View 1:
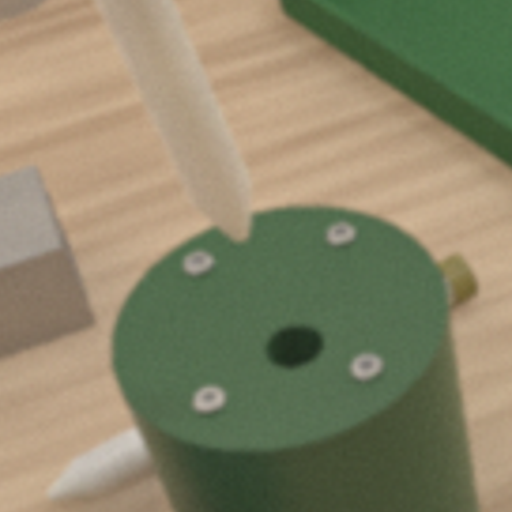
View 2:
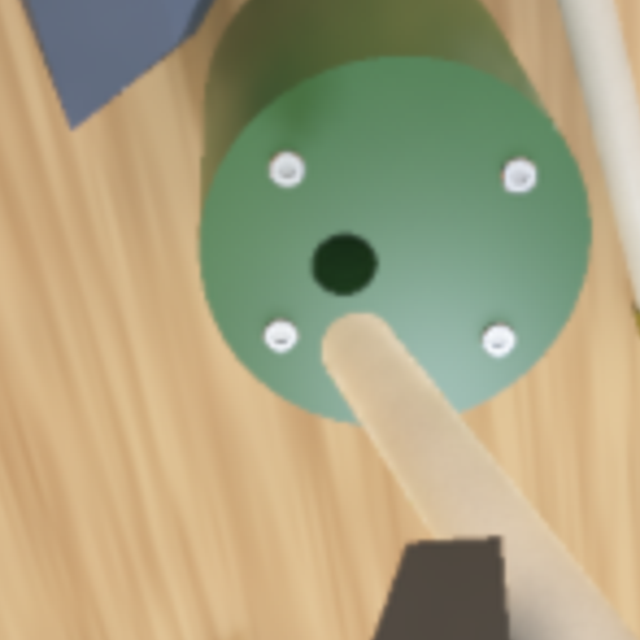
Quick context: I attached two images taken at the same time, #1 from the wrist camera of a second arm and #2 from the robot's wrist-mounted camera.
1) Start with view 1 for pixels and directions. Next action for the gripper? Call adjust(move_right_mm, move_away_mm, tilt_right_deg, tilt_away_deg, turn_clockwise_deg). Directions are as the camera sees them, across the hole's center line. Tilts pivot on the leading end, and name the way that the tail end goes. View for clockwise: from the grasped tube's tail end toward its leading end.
adjust(3.1, 1.9, 7, -9, 0)
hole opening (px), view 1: [294, 346]
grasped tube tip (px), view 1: [241, 237]
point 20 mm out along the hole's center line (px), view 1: [269, 256]
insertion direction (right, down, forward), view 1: [0.07, 0.68, 0.73]
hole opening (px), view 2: [344, 265]
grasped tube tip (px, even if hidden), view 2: [343, 327]
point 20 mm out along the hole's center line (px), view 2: [354, 325]
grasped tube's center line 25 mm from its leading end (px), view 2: [392, 396]
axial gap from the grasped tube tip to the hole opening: 27 mm
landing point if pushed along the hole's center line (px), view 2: [330, 245]
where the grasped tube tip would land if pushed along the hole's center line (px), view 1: [278, 359]
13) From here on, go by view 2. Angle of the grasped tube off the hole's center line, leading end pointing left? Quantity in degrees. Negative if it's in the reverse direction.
+10
